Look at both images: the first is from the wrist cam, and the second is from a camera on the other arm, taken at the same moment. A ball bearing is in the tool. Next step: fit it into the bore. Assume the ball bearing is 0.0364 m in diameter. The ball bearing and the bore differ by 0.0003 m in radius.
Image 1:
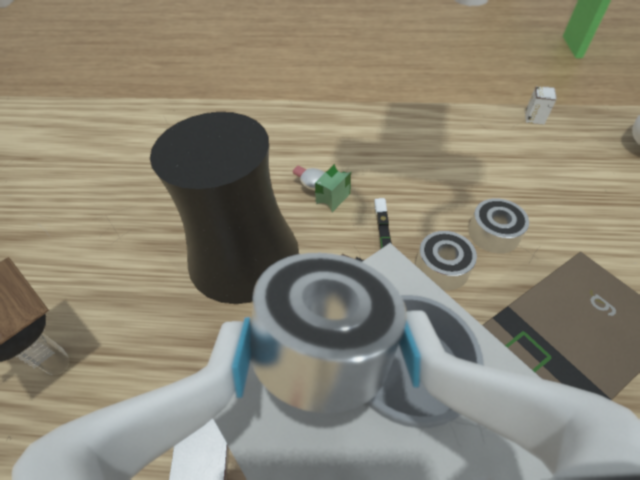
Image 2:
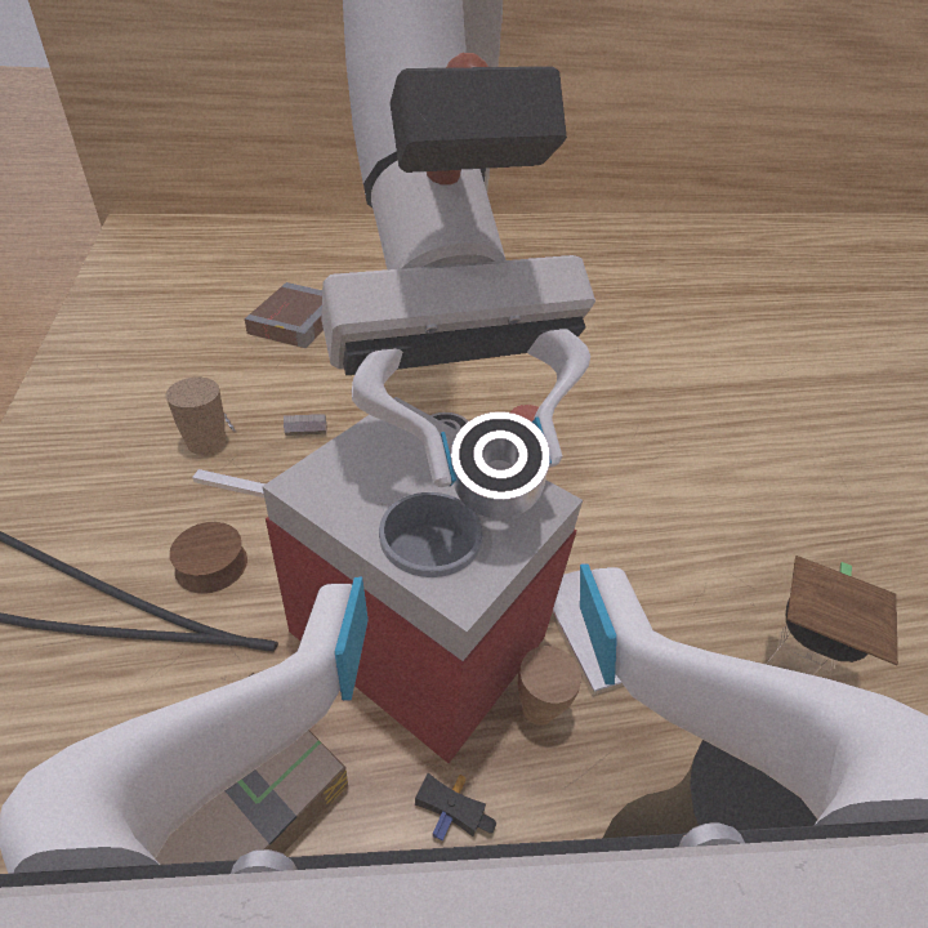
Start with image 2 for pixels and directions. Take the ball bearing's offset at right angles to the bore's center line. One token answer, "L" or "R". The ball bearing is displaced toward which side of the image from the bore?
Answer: R
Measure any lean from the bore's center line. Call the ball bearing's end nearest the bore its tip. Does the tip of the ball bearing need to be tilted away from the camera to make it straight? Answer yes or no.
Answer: no
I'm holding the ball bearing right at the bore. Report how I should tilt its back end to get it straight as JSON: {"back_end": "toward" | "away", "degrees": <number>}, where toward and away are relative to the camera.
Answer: {"back_end": "away", "degrees": 20}
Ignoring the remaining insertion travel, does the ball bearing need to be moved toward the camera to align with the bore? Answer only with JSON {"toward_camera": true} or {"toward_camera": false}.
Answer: {"toward_camera": true}
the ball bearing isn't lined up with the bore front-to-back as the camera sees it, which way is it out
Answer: back, away from the camera
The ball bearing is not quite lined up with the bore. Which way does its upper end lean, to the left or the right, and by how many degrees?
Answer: To the left, 3°
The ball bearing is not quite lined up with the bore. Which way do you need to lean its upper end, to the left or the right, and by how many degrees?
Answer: To the right, 3°
